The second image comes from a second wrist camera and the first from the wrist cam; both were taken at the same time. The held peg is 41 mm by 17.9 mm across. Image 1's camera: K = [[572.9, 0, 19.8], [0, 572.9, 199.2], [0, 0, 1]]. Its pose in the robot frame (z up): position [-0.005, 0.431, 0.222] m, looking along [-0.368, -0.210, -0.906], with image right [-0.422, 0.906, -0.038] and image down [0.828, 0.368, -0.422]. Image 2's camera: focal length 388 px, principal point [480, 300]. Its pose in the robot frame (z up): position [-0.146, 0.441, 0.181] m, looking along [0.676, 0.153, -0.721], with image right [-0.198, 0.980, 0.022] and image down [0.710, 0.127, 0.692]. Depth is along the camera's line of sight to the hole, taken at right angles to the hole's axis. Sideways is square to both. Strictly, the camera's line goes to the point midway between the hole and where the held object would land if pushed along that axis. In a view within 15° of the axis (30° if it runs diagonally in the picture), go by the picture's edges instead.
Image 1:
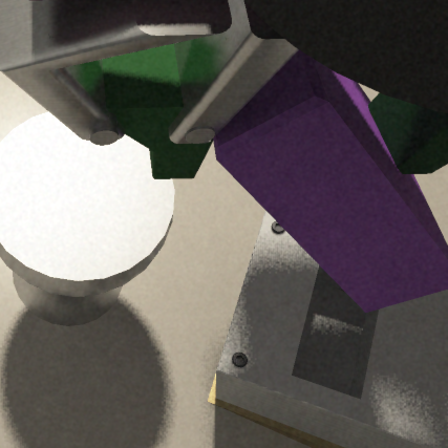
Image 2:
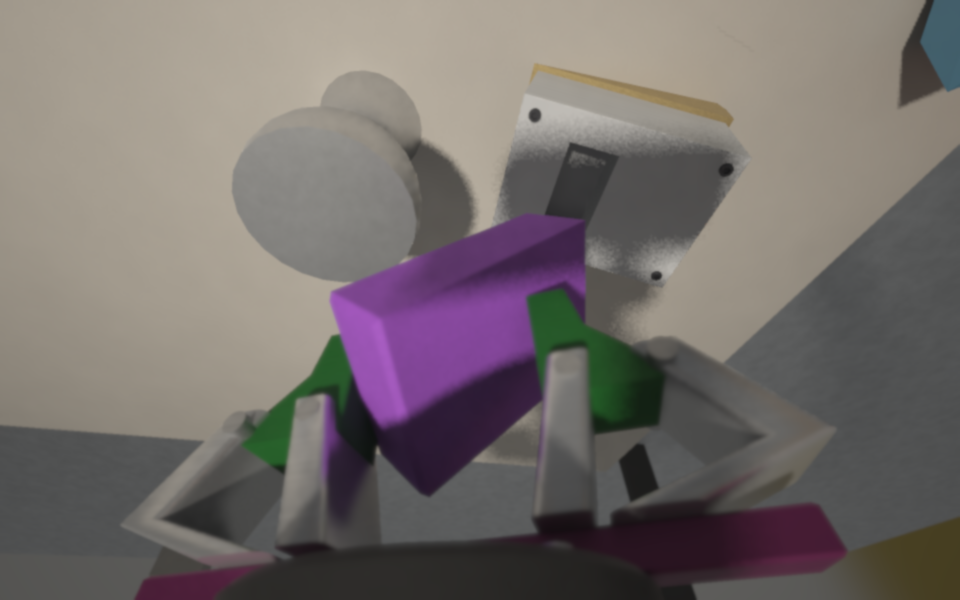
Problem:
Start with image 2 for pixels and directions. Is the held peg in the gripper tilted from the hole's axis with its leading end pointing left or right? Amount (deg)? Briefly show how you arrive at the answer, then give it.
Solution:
Leading end at [559, 288]
50 mm back along its center line: [410, 380]
If it were straight, that would be at [537, 458]
The difference has a component of 137.5 px left
At about 5.15 px/mm, that's 137.5 / 5.15 = 26.7 mm
Its back end leans asin(26.7 / 50) = 32° that way, so its leading end points right
Answer: right, 32 degrees
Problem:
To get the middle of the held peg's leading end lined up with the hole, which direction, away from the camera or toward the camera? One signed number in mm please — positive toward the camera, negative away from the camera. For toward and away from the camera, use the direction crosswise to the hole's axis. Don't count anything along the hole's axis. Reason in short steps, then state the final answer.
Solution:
Image 2: leading end at [559, 288], hole at [574, 200]
Image 1: leading end at [384, 222], hole at [340, 321]
Let g be the gap along the axis, d the offset away from image 2's camera, and s the offset to the right in image 2
s ≈ -1.1 mm
In image 2 it looks 23.6 mm out along the axis: 0.44 g + 0.9 d + 0.01 s = 23.6
In image 1 it looks 23.9 mm out along the axis: 0.37 g - 0.83 d + 0.42 s = 23.9
Solving: g = 59.5 mm, d = -2.8 mm
Answer: -2.8
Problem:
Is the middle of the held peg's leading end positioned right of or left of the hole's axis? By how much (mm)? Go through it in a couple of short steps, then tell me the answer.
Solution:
Leading end at [559, 288], hole at [574, 200]
Gap along the axis ≈ 59.4 mm
Pushed straight in, it lands at [572, 194]
Its miss has a component of 2.8 px left
Scale that way ≈ 2.62 px/mm
Offset = 2.8 / 2.62 = 1.1 mm
Answer: left, 1.1 mm
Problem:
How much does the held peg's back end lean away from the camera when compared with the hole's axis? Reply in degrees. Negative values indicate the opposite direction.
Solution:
-7
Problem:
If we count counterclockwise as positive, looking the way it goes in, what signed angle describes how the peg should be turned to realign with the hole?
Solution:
-25°
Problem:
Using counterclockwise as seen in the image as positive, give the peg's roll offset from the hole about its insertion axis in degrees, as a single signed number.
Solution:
25
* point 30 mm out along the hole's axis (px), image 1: [361, 284]
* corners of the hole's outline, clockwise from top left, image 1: [322, 254], [386, 270], [360, 399], [291, 375]
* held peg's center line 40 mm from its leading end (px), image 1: [295, 112]
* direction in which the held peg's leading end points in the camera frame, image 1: [0.71, 0.53, 0.46]
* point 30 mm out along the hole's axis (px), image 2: [569, 240]
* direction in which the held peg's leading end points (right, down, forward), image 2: [0.72, -0.39, 0.58]
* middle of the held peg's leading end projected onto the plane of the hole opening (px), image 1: [335, 313]
